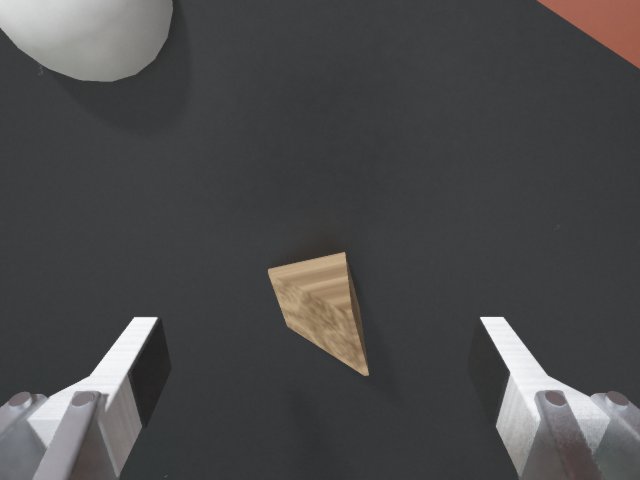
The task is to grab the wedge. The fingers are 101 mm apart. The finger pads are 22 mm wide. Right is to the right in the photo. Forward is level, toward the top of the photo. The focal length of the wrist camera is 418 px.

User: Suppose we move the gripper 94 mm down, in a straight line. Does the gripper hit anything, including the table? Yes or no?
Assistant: Yes

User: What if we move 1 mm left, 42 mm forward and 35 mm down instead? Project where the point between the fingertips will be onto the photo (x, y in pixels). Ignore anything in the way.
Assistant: (316, 187)

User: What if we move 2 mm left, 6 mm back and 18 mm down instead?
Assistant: (313, 324)

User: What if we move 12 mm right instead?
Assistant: (354, 343)

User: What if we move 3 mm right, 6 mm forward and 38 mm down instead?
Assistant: (326, 270)

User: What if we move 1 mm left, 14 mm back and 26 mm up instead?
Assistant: (317, 440)
